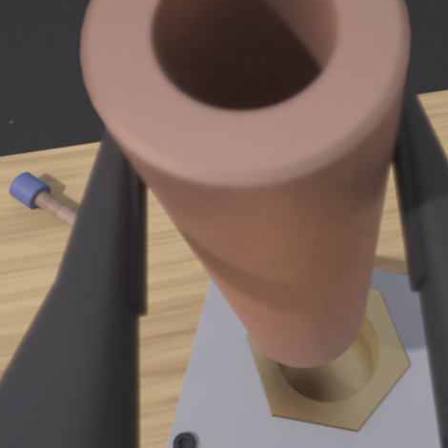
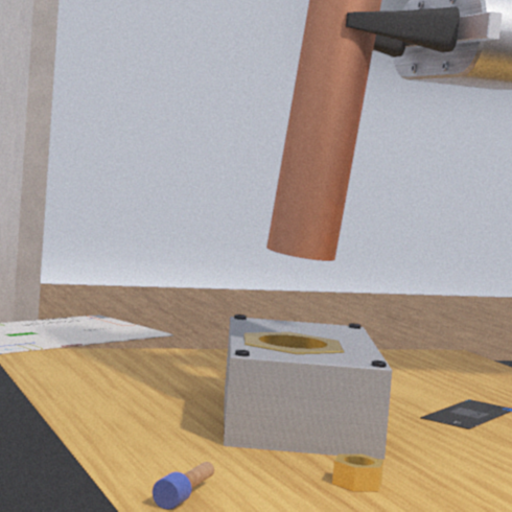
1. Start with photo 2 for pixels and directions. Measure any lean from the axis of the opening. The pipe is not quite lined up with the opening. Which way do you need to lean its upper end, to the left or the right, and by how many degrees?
To the left, 5°

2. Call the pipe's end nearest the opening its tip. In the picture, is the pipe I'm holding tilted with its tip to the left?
Yes

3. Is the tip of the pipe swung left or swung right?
It's swung left.

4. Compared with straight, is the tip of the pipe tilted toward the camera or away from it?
The tip is tilted 2° away from the camera.

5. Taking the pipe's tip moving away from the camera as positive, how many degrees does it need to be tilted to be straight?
-2°

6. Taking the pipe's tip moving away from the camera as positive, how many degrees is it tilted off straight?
2°

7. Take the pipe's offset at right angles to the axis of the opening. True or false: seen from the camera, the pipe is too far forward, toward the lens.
True
